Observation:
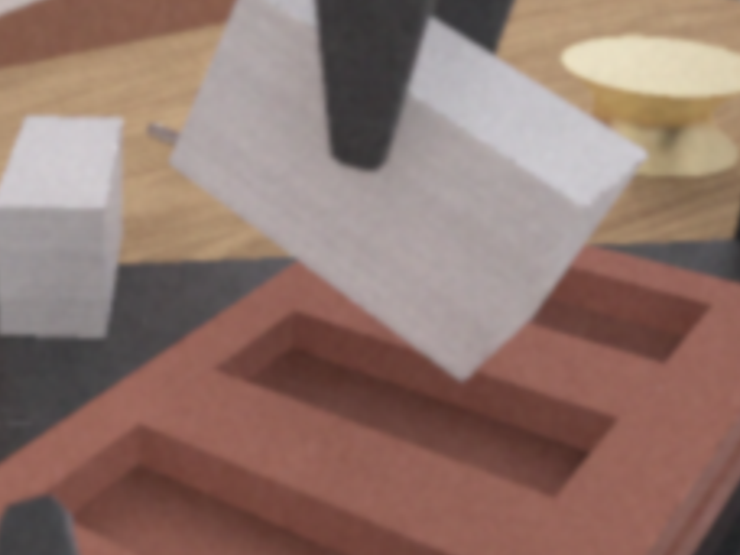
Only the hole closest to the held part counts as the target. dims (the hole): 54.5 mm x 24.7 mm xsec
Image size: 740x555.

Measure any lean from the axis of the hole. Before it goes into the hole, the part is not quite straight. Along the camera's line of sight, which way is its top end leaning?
Toward the camera
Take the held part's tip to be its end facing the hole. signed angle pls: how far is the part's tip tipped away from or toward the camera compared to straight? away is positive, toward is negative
+8°
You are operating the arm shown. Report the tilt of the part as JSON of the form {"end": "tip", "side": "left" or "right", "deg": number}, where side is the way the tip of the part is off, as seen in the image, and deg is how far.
{"end": "tip", "side": "left", "deg": 20}
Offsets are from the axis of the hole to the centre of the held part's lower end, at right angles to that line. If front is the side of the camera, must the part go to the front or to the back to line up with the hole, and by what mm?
To the front, 5.2 mm.
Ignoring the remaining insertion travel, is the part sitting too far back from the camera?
Yes.
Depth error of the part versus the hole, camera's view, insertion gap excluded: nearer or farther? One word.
farther
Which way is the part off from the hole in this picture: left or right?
left
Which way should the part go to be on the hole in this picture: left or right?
right
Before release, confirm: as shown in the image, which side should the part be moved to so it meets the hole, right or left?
Right
